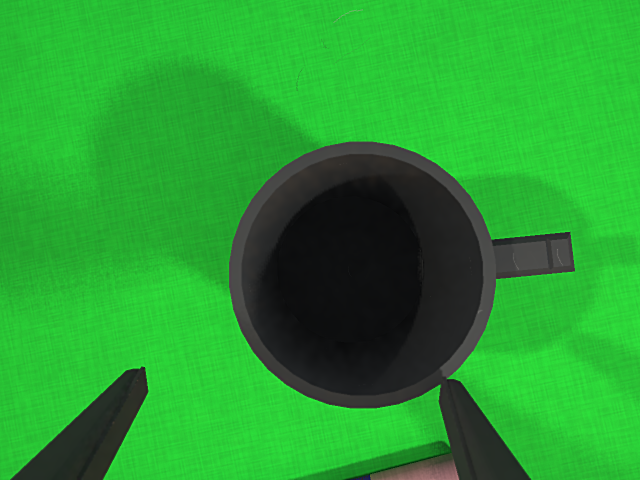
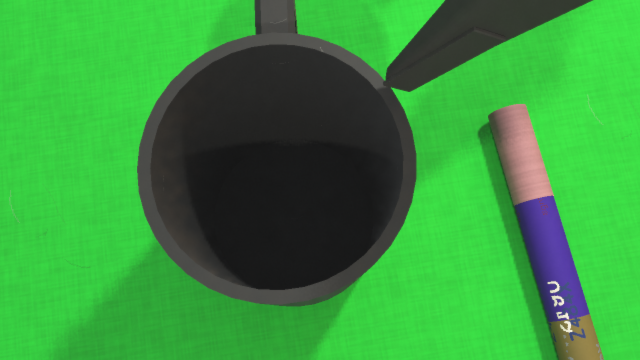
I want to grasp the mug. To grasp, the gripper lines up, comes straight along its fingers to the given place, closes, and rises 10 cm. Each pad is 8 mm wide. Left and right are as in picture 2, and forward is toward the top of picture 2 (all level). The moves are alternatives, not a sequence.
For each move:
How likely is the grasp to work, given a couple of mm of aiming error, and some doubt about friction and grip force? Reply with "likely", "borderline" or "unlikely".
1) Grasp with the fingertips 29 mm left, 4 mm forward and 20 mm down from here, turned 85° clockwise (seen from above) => likely
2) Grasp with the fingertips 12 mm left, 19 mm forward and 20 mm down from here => likely
